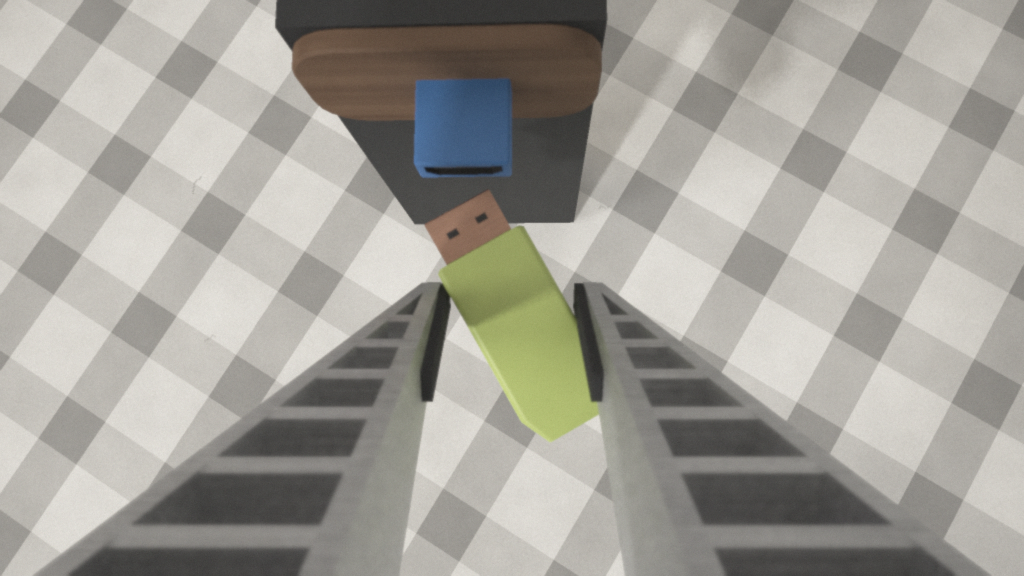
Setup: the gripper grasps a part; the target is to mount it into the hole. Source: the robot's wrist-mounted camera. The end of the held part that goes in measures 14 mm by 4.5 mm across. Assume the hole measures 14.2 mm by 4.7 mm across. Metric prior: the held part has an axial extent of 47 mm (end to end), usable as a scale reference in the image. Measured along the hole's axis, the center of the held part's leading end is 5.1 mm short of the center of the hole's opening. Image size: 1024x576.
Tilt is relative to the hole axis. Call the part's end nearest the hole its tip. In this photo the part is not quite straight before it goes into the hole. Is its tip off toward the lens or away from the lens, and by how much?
Toward the lens, 7°

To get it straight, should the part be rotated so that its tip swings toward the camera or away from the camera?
Away from the camera

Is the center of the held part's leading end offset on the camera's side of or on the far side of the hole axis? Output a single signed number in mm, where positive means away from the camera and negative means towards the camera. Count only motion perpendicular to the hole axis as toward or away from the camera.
7.0

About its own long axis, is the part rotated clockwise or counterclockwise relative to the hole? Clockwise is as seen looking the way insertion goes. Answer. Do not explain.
Clockwise

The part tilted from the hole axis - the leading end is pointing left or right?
Left

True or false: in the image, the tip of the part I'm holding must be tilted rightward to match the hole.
True

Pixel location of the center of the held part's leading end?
(456, 207)

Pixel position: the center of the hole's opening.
(464, 170)

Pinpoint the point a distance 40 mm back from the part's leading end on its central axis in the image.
(559, 389)

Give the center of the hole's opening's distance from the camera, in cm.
13.4 cm

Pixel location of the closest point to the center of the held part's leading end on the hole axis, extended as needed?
(463, 197)

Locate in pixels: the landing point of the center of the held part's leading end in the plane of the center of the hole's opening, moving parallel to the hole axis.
(456, 182)
